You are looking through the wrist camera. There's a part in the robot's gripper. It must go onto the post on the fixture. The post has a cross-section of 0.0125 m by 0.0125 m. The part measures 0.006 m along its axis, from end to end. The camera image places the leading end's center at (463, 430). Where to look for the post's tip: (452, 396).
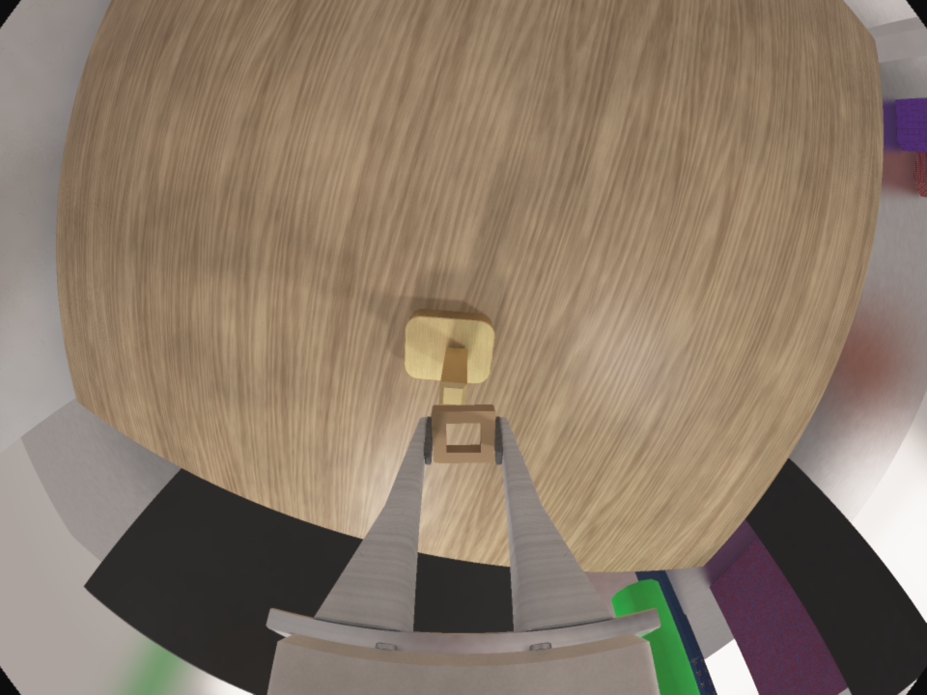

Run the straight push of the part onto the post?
No. Swing the part's rear end 2° away from the camera, pivoting on its leading end. Twist it 5° clockwise, as seen from its rear end. Move the part 5 mm left. Then guide it straight on.
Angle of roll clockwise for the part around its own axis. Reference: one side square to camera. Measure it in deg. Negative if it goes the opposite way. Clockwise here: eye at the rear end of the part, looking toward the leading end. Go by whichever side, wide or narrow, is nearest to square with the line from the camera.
1
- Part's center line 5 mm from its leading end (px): (463, 437)
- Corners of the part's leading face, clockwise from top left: (432, 404), (494, 404), (492, 454), (434, 455)
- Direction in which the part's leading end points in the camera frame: [-0.01, -0.31, 0.95]
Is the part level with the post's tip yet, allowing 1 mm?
No
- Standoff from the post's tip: 28 mm
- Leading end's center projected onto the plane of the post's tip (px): (464, 397)
